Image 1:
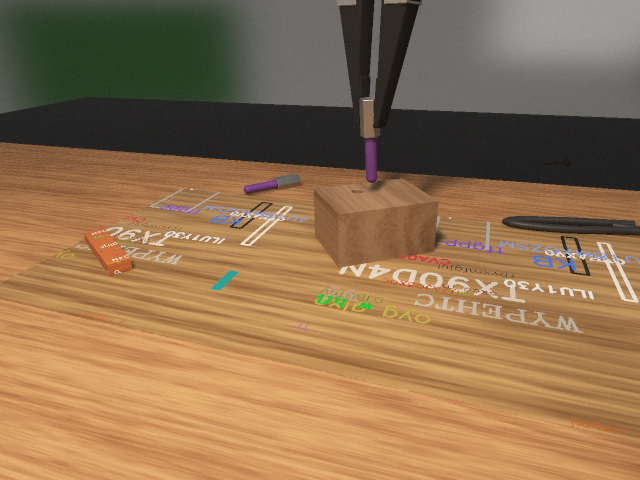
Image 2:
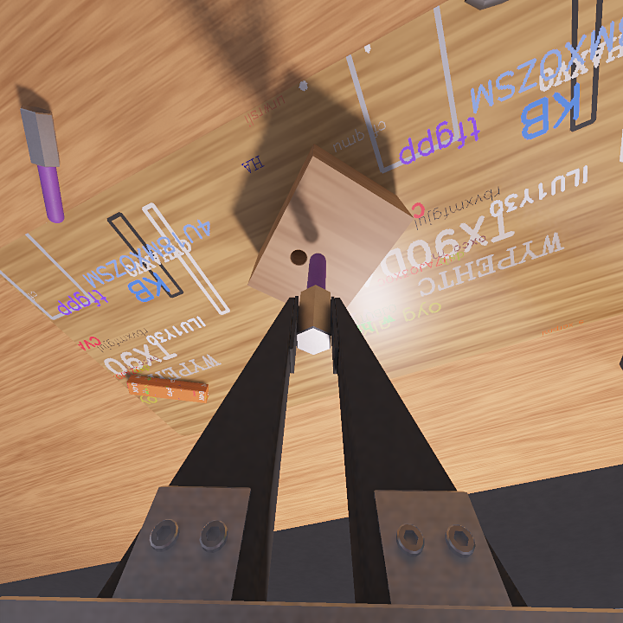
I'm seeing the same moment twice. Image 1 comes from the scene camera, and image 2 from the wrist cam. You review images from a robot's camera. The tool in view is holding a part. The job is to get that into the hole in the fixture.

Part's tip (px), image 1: (371, 182)
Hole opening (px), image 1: (357, 191)
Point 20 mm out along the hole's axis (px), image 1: (357, 166)
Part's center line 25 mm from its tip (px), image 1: (370, 150)
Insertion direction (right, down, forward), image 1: [0.01, 0.91, 0.42]
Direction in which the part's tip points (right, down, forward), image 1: [0.07, 0.90, 0.44]
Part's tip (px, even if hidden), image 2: (317, 257)
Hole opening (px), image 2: (298, 257)
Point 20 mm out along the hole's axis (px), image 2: (296, 275)
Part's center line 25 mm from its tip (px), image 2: (316, 284)
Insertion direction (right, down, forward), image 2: [0.01, -0.57, 0.82]
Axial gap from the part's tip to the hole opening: 8.4 mm
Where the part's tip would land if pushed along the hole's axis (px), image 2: (317, 250)
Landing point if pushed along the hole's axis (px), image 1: (371, 192)

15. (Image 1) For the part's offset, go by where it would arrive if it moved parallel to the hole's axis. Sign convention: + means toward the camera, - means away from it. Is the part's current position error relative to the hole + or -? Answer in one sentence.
The error is +.

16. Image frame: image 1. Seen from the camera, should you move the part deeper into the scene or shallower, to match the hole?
Deeper

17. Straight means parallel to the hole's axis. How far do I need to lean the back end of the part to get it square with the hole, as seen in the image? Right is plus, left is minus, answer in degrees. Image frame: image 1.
3°

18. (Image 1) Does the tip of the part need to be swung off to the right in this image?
No.

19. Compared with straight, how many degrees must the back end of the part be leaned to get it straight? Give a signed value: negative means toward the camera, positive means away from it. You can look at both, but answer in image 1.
+2°

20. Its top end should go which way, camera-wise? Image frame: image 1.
Away from the camera.

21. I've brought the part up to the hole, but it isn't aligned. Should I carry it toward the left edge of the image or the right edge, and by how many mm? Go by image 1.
The left edge, 10.8 mm
